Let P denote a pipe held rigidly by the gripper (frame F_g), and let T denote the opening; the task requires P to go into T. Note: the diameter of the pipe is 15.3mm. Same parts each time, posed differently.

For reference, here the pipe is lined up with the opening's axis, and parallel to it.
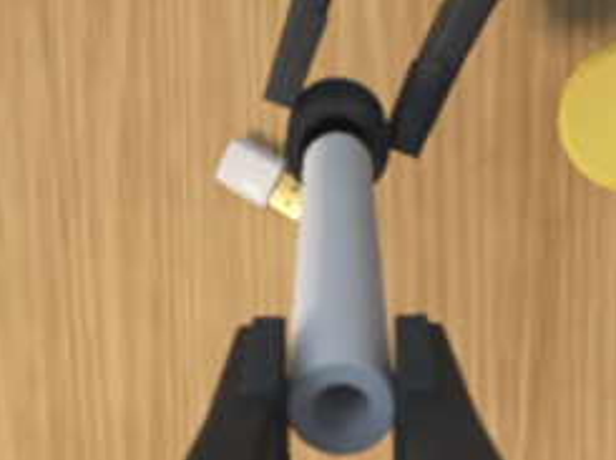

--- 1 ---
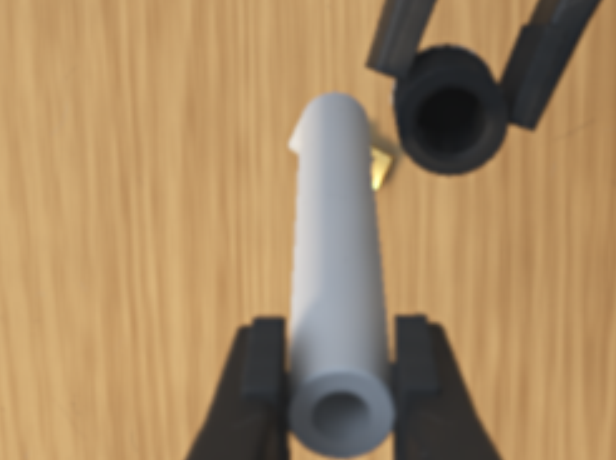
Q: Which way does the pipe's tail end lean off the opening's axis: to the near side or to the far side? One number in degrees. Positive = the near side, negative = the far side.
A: -3

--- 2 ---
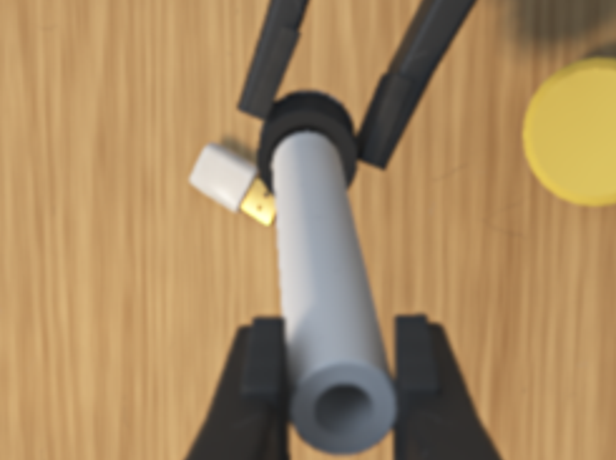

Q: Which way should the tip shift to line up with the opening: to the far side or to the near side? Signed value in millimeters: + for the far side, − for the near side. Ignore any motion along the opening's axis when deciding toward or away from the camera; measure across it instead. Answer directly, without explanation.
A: 5.5

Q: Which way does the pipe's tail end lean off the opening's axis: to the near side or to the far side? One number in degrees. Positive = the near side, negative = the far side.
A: 0

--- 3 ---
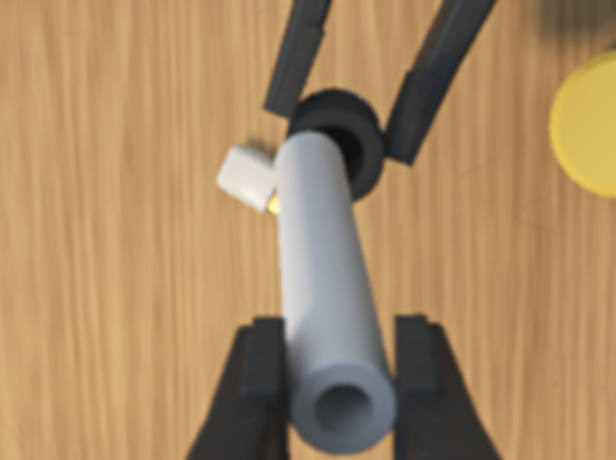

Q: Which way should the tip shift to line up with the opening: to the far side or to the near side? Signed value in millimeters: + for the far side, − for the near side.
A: 5.0

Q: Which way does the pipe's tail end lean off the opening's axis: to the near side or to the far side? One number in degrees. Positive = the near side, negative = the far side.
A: 0

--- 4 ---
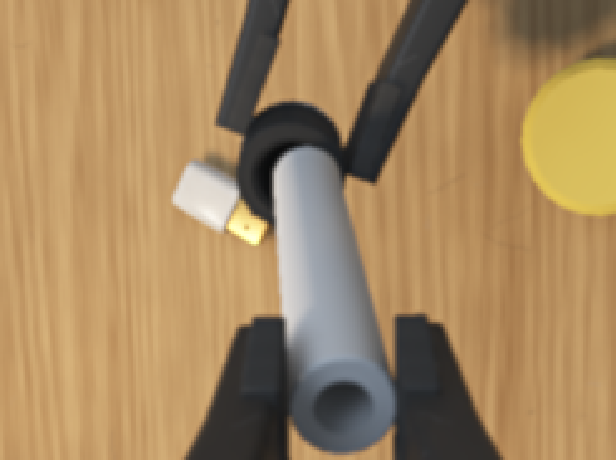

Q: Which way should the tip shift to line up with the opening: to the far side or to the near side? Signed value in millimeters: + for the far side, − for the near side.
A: -0.5

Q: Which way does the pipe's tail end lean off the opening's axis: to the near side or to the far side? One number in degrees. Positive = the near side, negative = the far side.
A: 1
